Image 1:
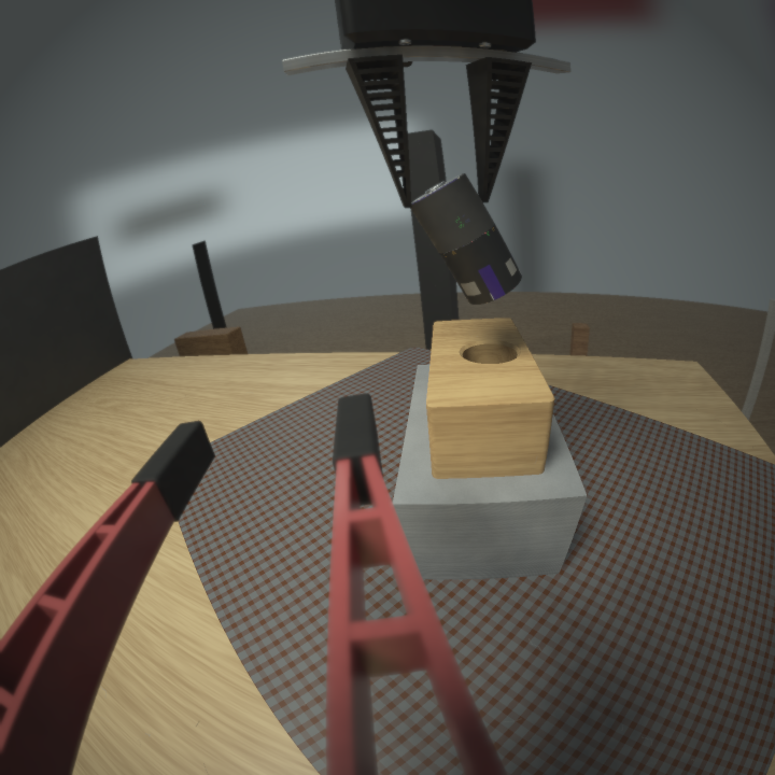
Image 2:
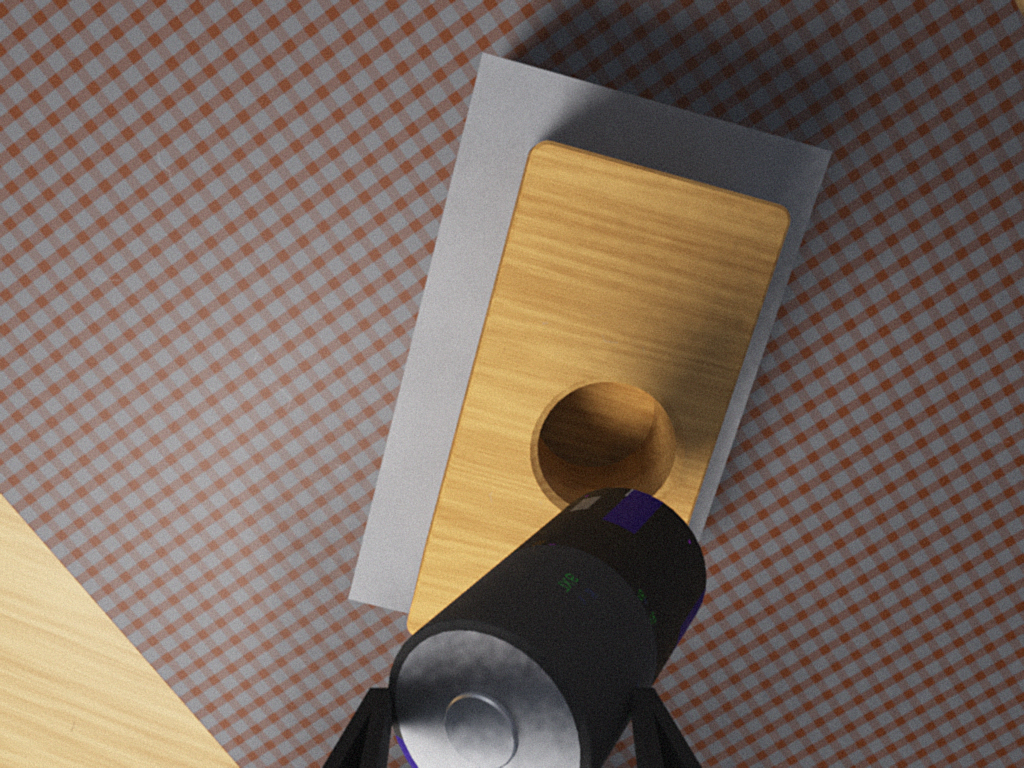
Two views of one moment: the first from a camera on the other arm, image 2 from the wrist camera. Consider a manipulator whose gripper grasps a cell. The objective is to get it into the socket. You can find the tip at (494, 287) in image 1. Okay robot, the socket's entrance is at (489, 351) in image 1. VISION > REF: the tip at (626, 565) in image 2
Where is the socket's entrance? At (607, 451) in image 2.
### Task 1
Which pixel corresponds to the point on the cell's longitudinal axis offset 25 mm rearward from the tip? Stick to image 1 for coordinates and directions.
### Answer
(472, 248)
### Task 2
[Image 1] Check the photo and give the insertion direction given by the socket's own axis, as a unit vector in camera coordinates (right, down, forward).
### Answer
[0.13, 0.88, 0.46]
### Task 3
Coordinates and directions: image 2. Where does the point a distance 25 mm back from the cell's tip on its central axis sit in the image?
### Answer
(578, 618)
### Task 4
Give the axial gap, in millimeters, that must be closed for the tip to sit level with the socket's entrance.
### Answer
41 mm
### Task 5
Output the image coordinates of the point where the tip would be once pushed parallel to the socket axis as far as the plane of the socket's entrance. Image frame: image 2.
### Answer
(605, 492)
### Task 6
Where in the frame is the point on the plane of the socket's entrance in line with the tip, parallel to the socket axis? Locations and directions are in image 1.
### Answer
(496, 357)
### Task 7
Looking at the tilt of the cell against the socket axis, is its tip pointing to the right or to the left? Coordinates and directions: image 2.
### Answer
Right
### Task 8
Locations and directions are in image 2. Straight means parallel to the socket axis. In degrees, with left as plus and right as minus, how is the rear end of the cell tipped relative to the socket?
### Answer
+25°
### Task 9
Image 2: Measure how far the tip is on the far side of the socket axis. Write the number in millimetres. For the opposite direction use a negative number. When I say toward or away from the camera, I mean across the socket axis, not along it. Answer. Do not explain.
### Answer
10
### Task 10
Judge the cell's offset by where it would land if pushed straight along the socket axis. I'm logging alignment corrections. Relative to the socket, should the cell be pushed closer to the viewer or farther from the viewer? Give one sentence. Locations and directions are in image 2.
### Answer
It should be pushed closer to the viewer.
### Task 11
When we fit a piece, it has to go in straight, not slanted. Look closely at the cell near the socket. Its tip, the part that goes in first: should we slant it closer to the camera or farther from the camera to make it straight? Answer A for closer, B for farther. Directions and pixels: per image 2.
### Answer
A
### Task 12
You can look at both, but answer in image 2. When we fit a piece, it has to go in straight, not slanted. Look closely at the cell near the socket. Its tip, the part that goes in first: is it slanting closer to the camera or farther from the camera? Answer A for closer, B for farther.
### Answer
B
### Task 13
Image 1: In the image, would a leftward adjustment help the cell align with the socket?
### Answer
Yes
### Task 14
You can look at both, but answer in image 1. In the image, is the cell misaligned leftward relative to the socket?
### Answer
No
